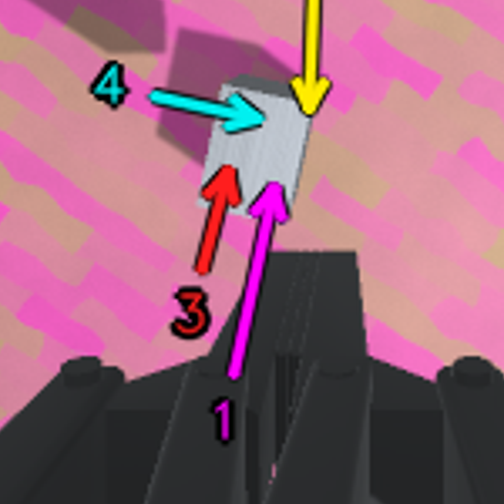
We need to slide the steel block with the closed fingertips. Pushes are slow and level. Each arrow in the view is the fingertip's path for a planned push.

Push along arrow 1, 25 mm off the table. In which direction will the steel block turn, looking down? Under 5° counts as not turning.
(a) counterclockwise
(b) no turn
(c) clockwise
a
